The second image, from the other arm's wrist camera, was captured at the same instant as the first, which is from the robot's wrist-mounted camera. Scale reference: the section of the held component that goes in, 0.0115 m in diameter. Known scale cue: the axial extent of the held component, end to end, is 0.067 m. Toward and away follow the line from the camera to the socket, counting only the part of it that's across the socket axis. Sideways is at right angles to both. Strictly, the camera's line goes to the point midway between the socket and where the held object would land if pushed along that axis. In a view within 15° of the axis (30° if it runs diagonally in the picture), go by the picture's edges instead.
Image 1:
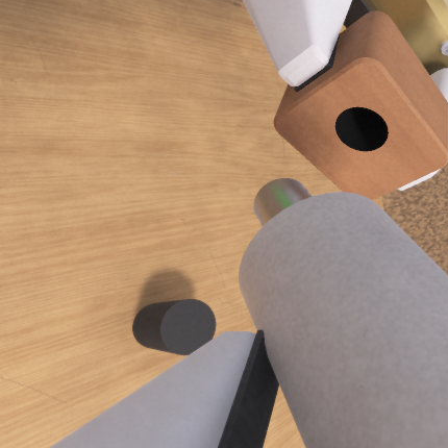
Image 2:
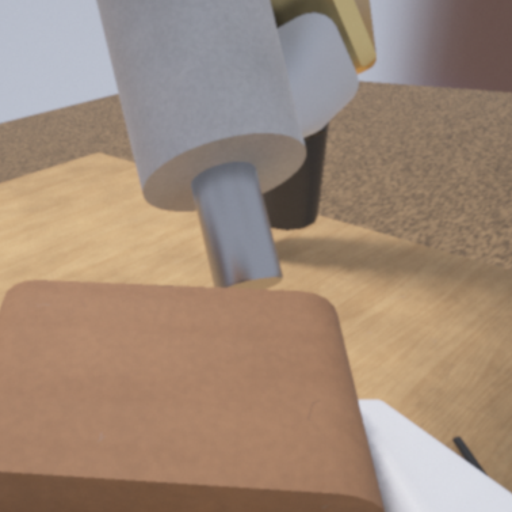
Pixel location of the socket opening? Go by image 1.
(361, 130)
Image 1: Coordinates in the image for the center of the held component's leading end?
(280, 201)
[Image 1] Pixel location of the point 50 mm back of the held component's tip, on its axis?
(411, 393)
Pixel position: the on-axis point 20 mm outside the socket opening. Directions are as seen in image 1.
(350, 188)
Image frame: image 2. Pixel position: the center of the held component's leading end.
(249, 287)
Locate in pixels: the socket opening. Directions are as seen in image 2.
(196, 370)
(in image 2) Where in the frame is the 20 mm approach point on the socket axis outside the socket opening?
(198, 262)
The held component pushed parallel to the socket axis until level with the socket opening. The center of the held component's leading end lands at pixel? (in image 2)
(260, 422)
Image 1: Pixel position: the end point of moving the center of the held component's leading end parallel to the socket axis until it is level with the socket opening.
(306, 122)
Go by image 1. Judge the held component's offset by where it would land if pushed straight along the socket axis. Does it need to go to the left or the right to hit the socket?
right
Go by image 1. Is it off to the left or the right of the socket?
left
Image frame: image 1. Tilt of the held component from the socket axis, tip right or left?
Left
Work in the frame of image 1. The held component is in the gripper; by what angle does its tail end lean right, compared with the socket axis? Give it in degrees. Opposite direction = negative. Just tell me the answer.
31
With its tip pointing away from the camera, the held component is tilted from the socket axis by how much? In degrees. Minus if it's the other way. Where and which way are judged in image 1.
21
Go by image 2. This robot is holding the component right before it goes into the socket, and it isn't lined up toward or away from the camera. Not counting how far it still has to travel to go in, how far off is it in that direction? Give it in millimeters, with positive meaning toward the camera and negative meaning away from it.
-11.1 mm
